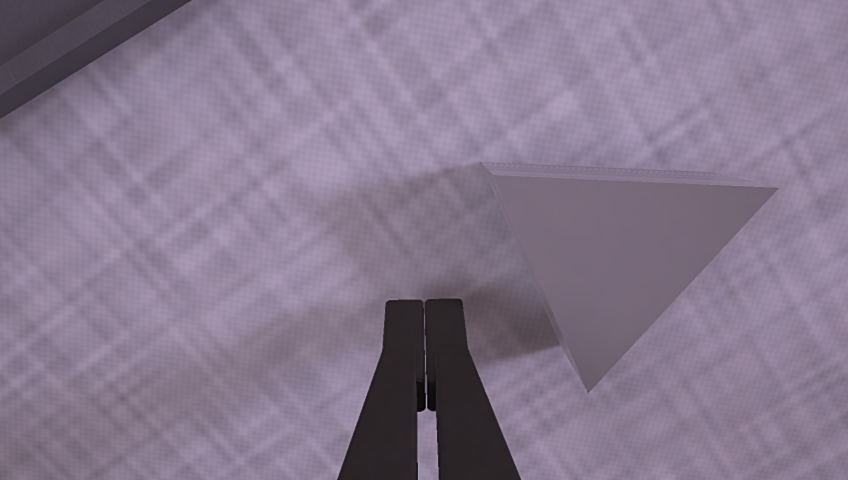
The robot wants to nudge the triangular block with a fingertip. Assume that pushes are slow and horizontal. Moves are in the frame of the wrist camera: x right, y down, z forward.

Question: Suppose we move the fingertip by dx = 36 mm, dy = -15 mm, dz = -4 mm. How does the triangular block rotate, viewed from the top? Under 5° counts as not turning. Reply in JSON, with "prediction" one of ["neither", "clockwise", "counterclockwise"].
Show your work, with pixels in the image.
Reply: The push goes from (424, 313) to (578, 249).
In the image, it goes mostly right.
The center of mass is at (600, 242). Projected to the push's height, it's at (596, 239).
The push's line passes through the center of mass.
Pushing right, through the center of mass, slides it with almost no turn.
Answer: {"prediction": "neither"}

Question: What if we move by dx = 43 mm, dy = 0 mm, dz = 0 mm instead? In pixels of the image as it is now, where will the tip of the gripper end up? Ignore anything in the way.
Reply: (605, 313)

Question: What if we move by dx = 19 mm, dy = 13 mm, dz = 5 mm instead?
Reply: (502, 364)
